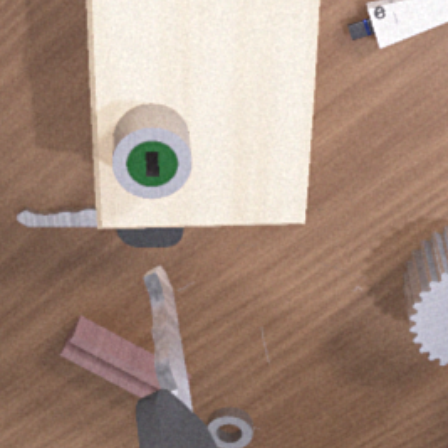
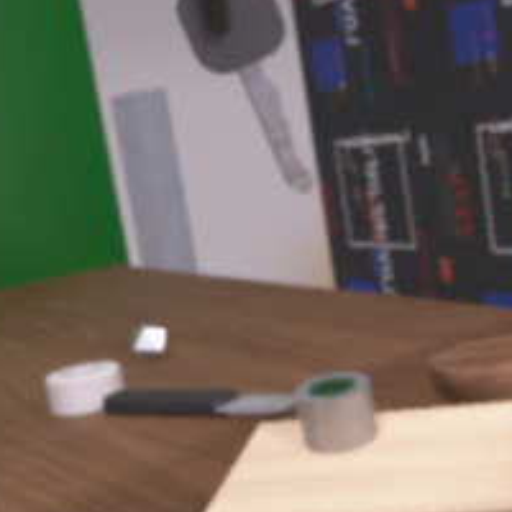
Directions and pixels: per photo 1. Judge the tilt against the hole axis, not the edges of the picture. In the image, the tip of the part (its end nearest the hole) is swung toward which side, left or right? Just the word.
left

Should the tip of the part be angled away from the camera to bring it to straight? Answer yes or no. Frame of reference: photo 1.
yes

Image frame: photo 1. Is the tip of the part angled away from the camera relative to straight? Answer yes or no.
no

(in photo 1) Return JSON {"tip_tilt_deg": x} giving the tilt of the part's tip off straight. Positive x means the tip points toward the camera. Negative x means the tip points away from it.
{"tip_tilt_deg": 11}

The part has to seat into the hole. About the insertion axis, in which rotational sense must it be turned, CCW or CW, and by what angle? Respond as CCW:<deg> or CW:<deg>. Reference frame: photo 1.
CW:31

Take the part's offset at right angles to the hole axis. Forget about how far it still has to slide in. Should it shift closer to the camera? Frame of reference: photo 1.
No
